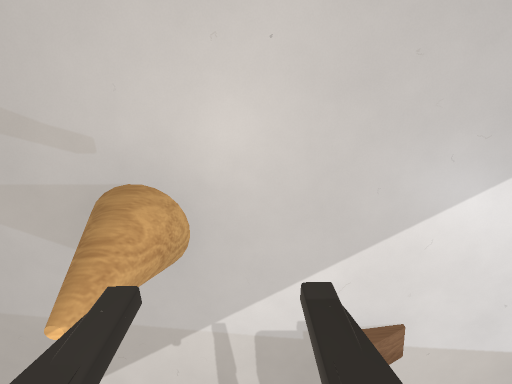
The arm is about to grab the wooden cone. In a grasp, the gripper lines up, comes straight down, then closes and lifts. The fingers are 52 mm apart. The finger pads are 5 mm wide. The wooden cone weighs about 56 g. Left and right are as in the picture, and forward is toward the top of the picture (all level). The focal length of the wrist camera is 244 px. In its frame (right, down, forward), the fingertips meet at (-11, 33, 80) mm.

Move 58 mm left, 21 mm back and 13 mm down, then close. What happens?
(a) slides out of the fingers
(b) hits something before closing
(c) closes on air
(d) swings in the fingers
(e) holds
e

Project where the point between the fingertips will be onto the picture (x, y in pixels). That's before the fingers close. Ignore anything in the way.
(81, 313)

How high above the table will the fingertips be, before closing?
68 mm
